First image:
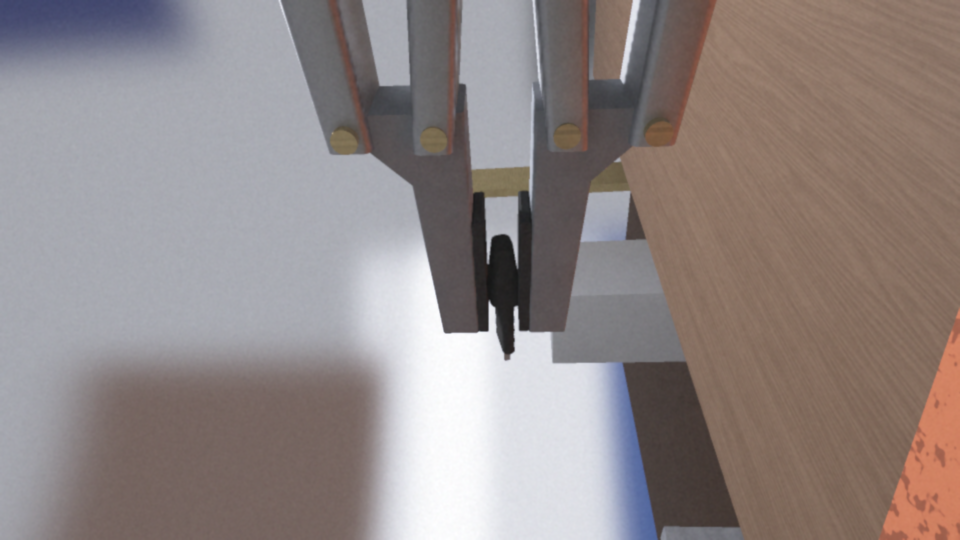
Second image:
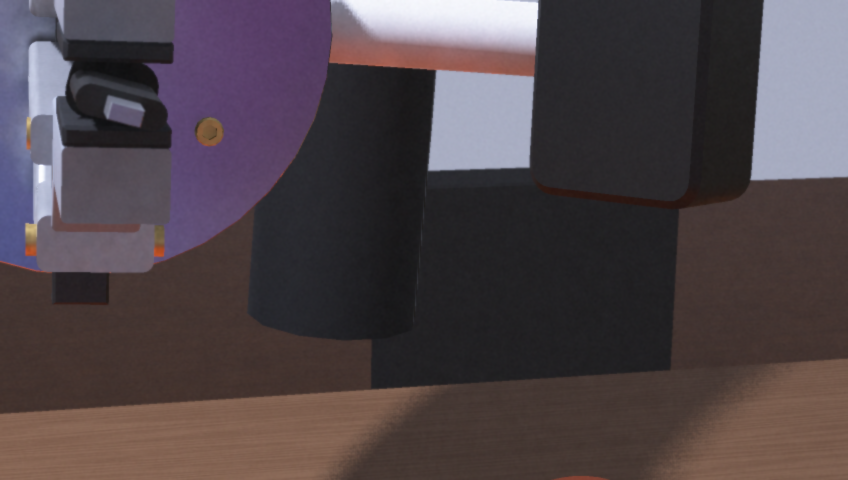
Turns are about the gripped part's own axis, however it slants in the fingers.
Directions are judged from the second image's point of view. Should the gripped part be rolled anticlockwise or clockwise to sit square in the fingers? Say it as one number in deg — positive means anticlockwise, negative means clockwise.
+14

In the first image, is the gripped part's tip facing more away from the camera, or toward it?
away
